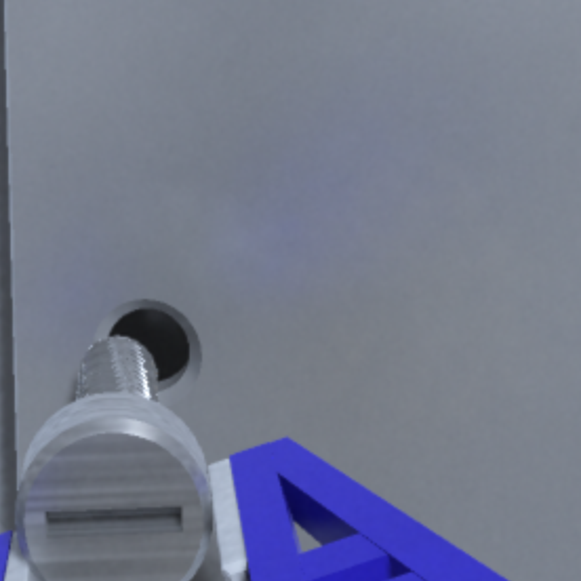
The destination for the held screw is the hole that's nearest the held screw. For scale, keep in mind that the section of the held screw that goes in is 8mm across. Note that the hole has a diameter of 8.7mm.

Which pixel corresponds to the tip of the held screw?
(117, 373)
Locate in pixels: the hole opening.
(146, 354)
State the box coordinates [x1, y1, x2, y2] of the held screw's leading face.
[79, 335, 155, 411]
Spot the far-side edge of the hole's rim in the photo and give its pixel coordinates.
(134, 395)
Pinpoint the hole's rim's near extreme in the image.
(159, 314)
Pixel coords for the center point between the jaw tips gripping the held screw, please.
(128, 515)
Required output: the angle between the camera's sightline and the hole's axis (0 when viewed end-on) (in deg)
20°
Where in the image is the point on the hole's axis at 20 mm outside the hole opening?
(123, 435)
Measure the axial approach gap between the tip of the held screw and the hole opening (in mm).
2.3 mm
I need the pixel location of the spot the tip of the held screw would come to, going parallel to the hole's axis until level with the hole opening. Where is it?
(120, 365)
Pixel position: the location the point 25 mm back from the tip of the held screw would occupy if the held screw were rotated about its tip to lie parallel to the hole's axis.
(79, 486)
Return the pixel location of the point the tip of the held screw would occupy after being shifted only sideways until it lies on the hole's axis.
(144, 362)
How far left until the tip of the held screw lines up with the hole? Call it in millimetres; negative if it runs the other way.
-2.2
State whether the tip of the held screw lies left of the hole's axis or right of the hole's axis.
Left
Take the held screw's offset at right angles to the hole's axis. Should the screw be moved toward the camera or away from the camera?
toward the camera
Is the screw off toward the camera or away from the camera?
away from the camera
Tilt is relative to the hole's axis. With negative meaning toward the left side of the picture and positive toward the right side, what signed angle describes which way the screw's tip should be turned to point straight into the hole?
+6°
